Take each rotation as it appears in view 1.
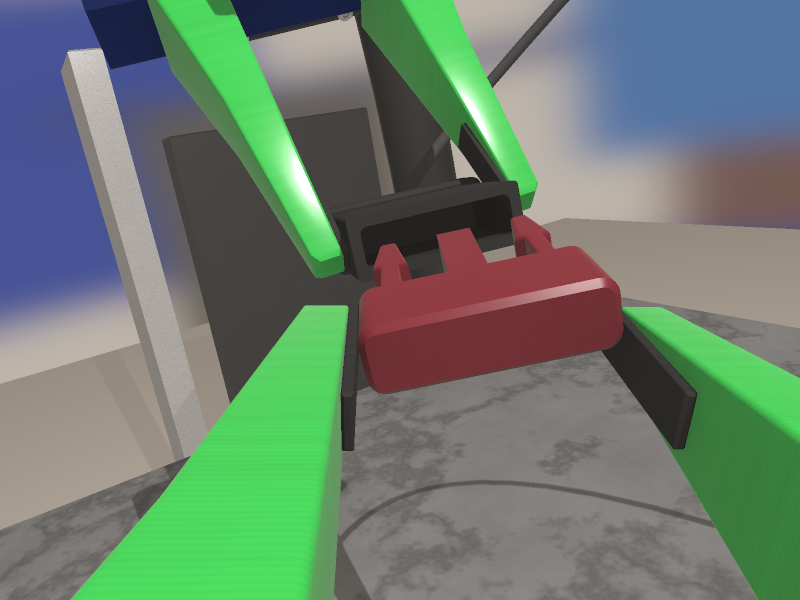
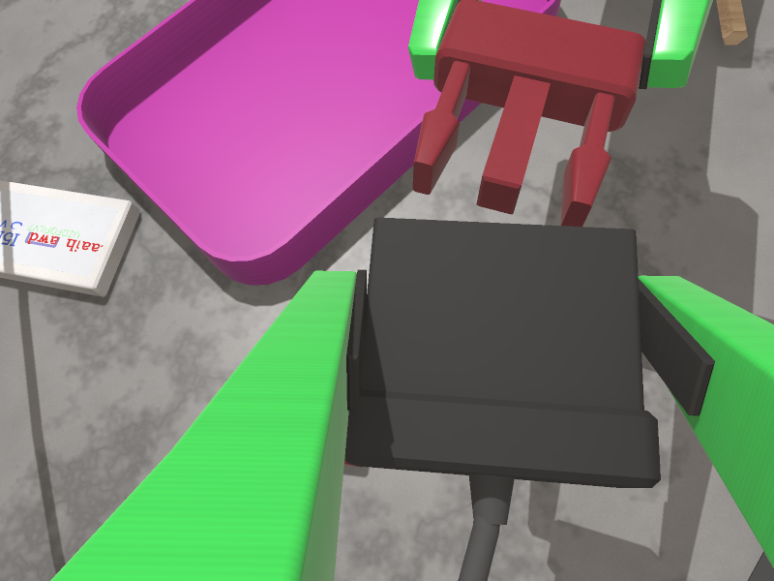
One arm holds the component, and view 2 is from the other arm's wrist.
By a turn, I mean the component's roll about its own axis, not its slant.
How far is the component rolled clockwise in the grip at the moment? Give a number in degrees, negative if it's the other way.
-13
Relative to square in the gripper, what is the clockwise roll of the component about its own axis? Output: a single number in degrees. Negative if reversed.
-13
